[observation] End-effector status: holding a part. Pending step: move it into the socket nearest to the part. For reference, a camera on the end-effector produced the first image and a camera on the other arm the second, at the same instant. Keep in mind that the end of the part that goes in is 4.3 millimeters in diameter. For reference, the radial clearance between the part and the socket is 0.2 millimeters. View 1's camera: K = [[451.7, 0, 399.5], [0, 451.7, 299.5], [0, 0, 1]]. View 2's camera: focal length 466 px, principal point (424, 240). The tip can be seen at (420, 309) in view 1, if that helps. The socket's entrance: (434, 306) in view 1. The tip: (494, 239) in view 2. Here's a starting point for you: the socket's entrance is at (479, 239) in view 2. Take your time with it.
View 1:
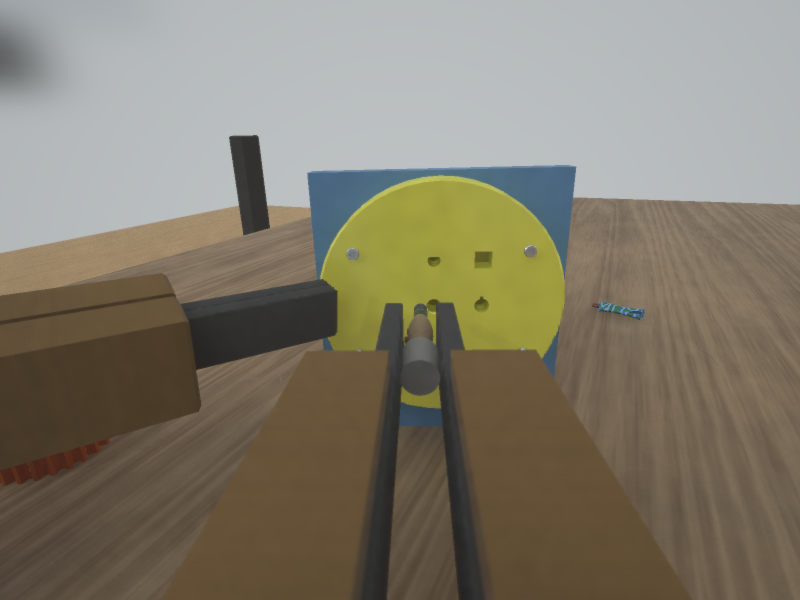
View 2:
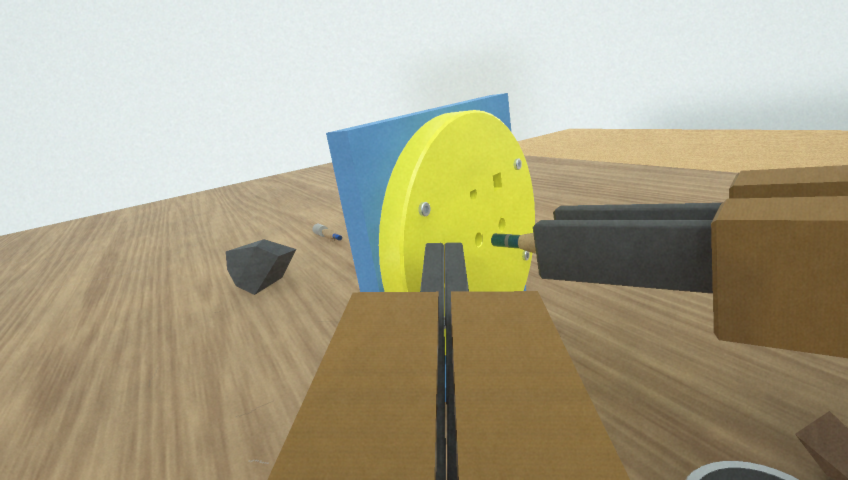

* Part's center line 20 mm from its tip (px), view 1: (420, 334)
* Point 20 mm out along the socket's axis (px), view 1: (436, 330)
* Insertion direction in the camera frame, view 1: [0.04, -0.35, 0.94]
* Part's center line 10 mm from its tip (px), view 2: (522, 241)
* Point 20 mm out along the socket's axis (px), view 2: (533, 244)
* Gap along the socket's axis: 8.8 mm
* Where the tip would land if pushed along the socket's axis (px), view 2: (470, 237)
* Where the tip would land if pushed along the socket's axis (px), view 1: (420, 299)
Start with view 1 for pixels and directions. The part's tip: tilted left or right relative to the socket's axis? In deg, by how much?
0.5 degrees right
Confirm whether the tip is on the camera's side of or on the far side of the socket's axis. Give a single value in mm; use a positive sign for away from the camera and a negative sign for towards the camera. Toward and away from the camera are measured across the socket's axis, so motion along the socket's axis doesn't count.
-2.6
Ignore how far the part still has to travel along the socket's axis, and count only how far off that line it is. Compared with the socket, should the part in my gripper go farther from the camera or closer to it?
It should go farther from the camera.
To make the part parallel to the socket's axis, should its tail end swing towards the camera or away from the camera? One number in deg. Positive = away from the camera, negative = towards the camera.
1.0
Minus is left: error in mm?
-4.5 mm
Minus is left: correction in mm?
4.5 mm
